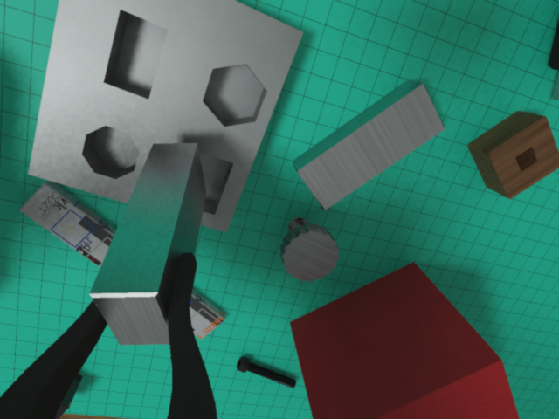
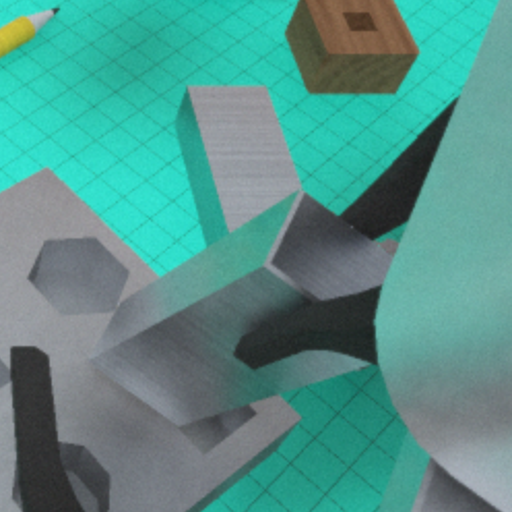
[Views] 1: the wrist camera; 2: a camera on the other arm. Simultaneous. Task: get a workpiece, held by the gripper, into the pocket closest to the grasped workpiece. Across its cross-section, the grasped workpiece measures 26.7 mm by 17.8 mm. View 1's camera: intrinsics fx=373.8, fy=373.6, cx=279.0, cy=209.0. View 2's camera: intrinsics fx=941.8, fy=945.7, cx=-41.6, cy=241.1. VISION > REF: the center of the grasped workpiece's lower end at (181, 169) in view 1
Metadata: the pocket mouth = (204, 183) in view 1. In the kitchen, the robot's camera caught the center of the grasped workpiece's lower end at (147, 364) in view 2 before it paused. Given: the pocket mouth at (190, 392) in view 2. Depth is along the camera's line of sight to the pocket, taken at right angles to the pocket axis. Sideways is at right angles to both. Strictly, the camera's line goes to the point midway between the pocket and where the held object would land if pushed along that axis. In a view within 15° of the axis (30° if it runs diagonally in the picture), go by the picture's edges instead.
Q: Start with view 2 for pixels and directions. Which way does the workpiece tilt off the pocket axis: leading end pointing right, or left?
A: Left

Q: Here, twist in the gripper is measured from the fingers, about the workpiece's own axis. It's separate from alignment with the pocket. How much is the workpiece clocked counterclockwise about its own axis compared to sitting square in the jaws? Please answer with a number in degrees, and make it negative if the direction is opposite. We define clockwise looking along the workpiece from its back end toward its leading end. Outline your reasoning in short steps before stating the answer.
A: Across its leading end, its midline runs from (105, 333) to (189, 394)
Square in the fingers, that would run from (105, 333) to (189, 394)
So it's rolled about 0°
Answer: 0

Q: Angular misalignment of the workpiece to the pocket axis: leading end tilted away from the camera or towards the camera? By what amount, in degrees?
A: Away, 7°

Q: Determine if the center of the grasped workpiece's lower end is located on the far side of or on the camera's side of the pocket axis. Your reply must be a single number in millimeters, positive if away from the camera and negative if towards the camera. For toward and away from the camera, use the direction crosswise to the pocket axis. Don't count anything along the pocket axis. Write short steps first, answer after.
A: View 2: leading end at (147, 364), pocket at (190, 392)
View 1: leading end at (181, 169), pocket at (204, 183)
Let g be the gap along the axis, d the offset away from view 2's camera, and s the offset to the right in view 2
s ≈ -12.1 mm
In view 2 it looks 0.7 mm out along the axis: 0.53 g + 0.84 d + 0.04 s = 0.7
In view 1 it looks -10.3 mm across the axis (right is positive): 0.98 d + 0.22 s = -10.3
Solving: g = 14.6 mm, d = -7.8 mm
Answer: -7.8

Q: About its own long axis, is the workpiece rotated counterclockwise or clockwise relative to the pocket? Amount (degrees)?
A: Counterclockwise, 24°

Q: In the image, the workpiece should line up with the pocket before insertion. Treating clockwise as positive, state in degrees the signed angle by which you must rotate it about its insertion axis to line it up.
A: +24°

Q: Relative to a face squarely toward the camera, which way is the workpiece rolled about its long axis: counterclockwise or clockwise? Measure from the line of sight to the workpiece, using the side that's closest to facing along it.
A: Counterclockwise
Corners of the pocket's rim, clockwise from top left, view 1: (193, 149), (233, 163), (214, 215), (176, 203)
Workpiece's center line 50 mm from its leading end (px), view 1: (154, 259)
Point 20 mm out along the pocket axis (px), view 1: (202, 198)
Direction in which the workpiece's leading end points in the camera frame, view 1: [-0.02, -0.68, 0.74]
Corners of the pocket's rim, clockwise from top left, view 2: (125, 370), (178, 333), (257, 413), (203, 455)
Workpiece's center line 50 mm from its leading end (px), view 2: (268, 307)
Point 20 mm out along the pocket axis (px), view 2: (212, 352)
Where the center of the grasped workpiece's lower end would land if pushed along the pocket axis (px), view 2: (134, 392)
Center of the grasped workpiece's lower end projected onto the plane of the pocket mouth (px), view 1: (184, 159)

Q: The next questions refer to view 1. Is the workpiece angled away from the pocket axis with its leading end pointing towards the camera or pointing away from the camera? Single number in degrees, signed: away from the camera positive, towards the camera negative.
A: -20
